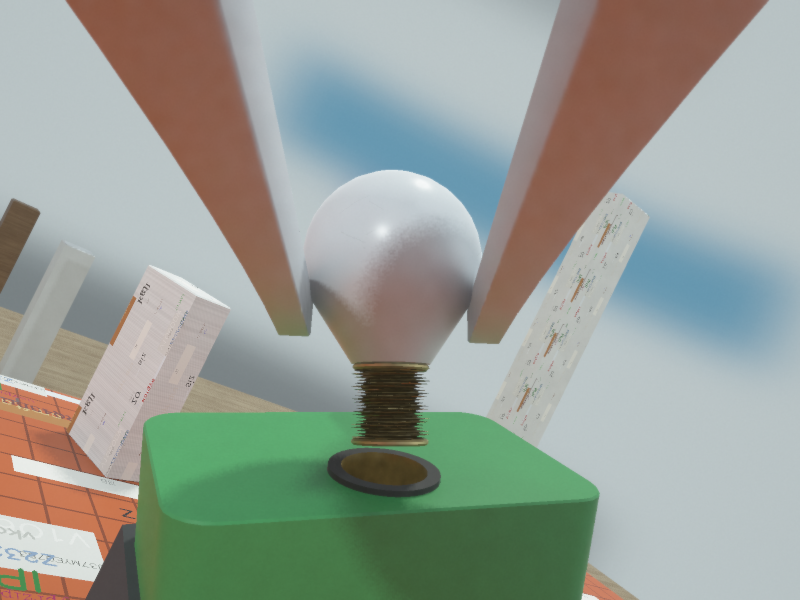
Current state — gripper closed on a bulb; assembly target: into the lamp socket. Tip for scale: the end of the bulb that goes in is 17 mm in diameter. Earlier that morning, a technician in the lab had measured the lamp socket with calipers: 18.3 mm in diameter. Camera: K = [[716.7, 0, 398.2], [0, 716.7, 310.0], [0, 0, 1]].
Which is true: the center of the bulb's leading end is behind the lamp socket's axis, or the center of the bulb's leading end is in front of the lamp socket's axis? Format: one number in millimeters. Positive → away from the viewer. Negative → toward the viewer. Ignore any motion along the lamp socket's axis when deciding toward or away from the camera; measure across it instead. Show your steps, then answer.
Leading end at [389, 444], lamp socket at [384, 467]
Gap along the axis ≈ 4.7 mm
Pushed straight in, it lands at [387, 465]
Its miss has a component of 2.2 px away from the viewer
Scale that way ≈ 1.71 px/mm
Offset = 2.2 / 1.71 = 1.3 mm
Final answer: 1.3

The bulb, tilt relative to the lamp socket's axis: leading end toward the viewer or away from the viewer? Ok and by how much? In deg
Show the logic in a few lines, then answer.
If it were straight, the bulb would be seen about 71° from end-on
It's seen about 87° from end-on
Its rear end leans 87 - 71 = 16° away from the viewer, so its leading end points toward the viewer
Final answer: toward, 16°

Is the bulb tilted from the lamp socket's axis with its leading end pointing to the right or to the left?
right
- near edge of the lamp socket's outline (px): [382, 484]
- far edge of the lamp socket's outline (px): [386, 453]
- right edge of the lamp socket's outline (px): [427, 473]
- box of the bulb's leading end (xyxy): [353, 443, 426, 446]
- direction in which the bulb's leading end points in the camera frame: [-0.01, 0.99, -0.14]
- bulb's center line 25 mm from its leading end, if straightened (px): [404, 328]
